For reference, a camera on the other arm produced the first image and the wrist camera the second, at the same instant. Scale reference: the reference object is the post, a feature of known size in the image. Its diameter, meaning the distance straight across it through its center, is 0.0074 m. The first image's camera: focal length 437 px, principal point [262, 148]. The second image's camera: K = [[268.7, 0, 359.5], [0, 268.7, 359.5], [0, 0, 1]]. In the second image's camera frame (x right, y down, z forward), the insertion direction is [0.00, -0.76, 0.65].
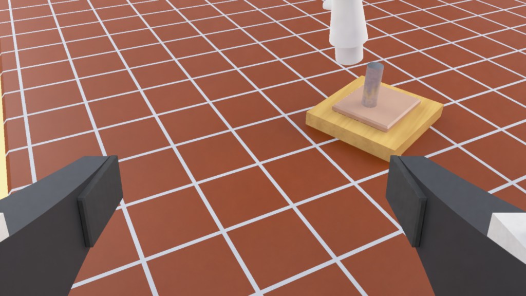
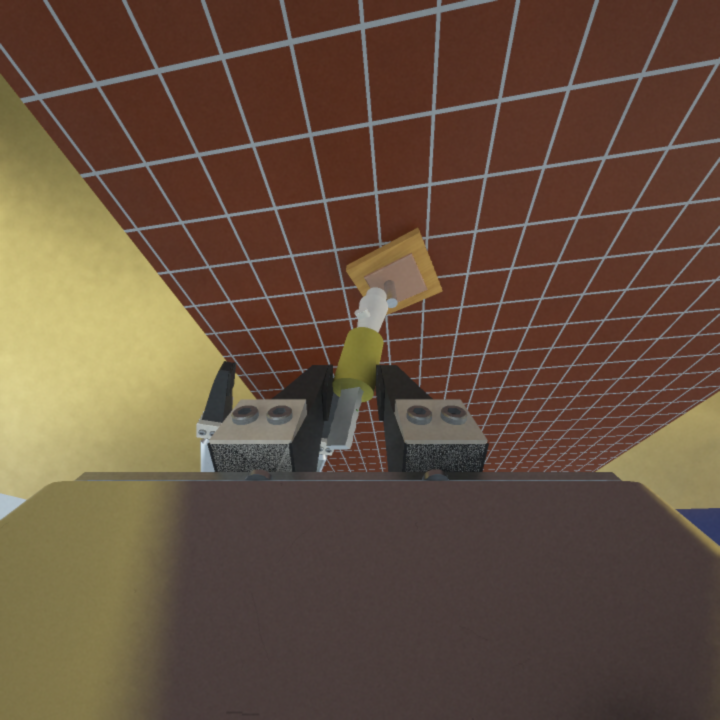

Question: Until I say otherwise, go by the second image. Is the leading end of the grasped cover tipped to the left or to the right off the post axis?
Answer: right
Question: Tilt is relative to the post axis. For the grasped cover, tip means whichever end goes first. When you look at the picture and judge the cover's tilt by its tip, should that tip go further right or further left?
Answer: The tip should go further left.
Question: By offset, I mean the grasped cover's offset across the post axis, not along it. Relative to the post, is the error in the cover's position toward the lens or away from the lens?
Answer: Toward the lens
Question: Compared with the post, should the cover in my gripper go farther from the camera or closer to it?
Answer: It should go farther from the camera.
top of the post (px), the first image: [375, 65]
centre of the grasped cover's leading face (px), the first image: [349, 58]
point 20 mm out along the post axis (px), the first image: [382, 22]
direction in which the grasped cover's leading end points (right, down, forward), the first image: [0.17, 0.73, 0.66]
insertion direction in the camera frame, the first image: [0.00, 0.80, 0.60]
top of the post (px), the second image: [391, 303]
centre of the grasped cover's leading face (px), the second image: [376, 295]
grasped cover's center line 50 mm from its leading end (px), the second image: [360, 359]
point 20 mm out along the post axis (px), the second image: [394, 324]
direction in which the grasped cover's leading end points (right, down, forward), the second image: [0.19, -0.76, 0.62]
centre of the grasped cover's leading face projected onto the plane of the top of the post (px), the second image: [376, 293]
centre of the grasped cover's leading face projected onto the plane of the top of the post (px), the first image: [348, 62]
